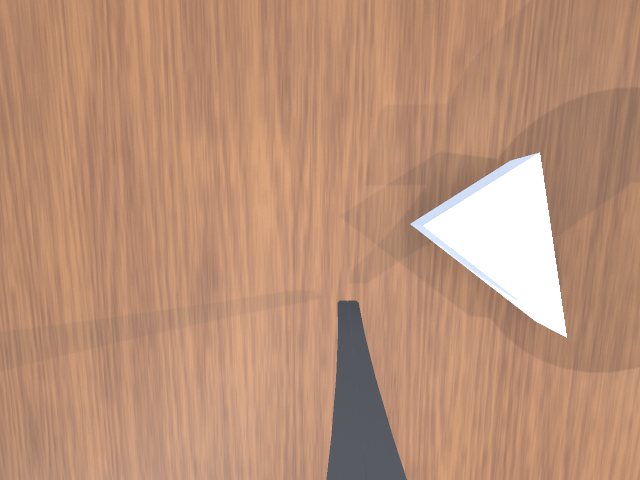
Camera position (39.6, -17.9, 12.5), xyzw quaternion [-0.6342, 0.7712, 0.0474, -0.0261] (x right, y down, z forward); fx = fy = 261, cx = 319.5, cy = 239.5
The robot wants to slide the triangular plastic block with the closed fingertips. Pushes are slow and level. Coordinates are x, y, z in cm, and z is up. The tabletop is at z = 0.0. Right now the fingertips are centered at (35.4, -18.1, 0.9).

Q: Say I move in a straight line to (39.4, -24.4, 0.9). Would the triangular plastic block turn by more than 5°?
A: Yes
